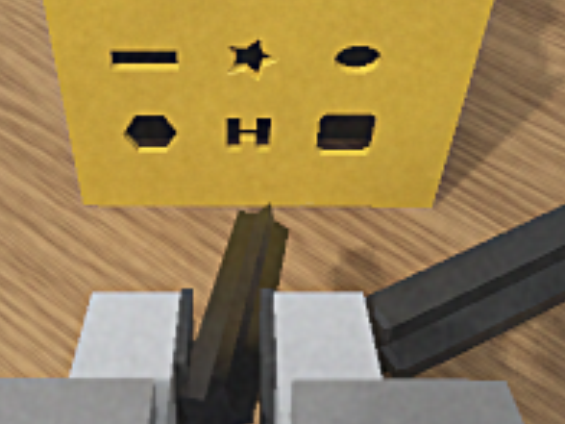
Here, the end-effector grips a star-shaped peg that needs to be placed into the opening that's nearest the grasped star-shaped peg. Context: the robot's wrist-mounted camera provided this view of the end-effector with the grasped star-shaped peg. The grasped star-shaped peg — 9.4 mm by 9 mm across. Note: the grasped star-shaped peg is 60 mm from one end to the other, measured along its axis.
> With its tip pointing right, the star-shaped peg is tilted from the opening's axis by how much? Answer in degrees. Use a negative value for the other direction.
6
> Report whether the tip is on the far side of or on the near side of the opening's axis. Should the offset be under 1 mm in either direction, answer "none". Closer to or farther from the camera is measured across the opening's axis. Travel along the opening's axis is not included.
Far side
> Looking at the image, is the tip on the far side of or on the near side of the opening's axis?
Far side
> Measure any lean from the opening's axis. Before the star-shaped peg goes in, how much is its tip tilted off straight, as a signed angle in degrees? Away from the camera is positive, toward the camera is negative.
+28°
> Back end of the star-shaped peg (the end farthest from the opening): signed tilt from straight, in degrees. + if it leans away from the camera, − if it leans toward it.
-28°
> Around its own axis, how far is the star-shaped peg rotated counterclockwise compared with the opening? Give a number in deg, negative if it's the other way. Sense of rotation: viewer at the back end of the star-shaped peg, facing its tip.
1
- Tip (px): (260, 227)
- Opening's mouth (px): (250, 60)
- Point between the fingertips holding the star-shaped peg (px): (226, 342)
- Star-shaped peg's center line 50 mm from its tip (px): (222, 373)
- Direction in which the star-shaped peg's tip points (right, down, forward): [0.16, -0.51, 0.85]
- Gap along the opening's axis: 41 mm
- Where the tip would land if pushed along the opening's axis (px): (259, 67)
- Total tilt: 29 degrees
